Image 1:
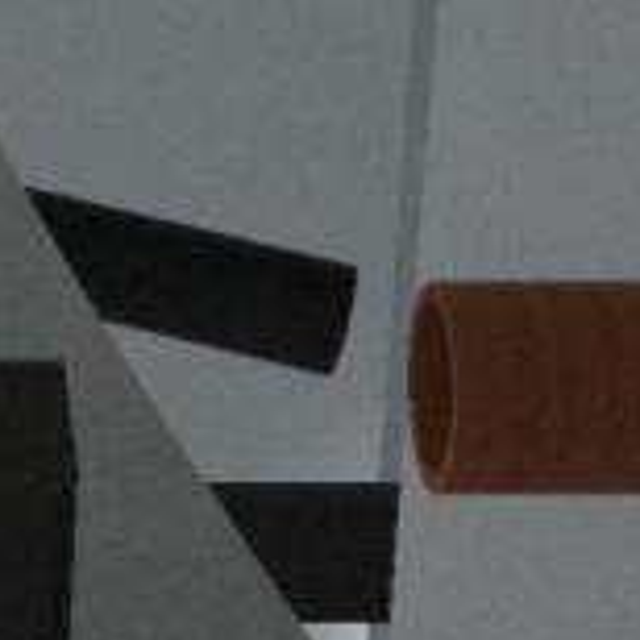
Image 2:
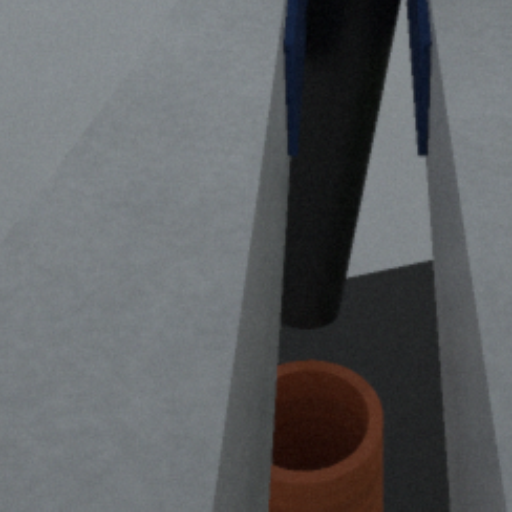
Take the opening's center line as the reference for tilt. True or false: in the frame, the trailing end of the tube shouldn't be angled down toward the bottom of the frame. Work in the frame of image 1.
False

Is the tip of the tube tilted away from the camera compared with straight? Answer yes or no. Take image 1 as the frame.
no

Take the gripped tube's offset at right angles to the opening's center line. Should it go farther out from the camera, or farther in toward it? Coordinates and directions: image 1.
Farther in toward the camera, 10.8 mm.

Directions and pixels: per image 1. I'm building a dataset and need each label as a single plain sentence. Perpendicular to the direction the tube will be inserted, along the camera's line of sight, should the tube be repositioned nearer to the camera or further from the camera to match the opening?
It should be repositioned nearer to the camera.

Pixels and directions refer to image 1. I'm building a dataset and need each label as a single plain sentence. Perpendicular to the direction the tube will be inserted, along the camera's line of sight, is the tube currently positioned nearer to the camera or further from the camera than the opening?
It is positioned further from the camera.

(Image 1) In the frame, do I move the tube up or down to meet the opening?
down
